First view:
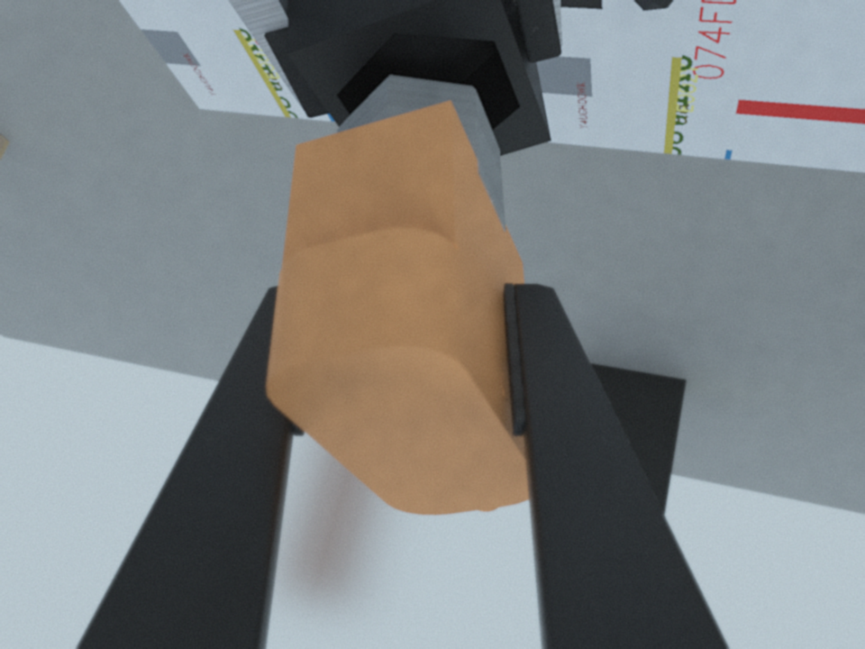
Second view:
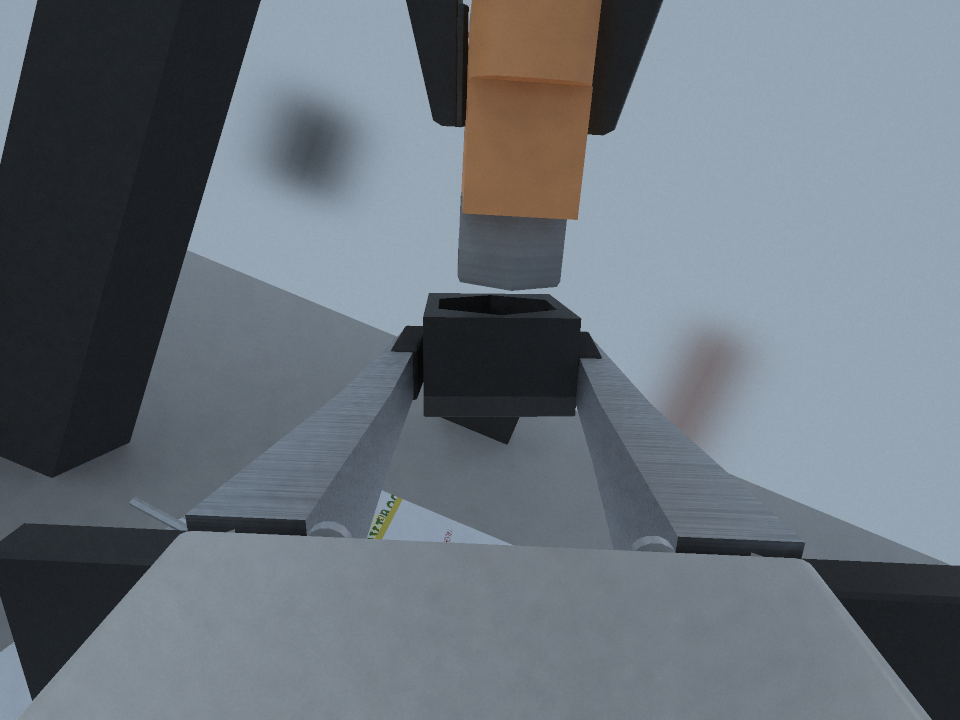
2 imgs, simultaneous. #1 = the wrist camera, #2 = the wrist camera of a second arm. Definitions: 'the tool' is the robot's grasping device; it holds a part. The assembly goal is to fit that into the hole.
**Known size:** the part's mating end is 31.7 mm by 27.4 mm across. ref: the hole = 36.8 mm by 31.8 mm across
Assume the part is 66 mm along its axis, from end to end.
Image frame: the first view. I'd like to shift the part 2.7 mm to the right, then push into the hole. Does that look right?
Not yet. Swing the part's back end 4 degrees to the right and 5 degrees away from the viewer, pivoting on its tip. Then make that move, and slide it straight in.
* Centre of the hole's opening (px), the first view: (430, 101)
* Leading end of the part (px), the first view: (419, 133)
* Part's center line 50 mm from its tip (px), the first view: (419, 355)
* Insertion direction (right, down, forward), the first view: [-0.08, -0.87, 0.48]
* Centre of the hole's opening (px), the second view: (495, 304)
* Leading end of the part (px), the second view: (506, 278)
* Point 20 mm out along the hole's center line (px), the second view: (497, 231)
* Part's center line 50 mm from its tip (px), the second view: (521, 82)
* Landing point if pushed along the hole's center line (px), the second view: (505, 303)
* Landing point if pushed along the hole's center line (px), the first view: (417, 106)
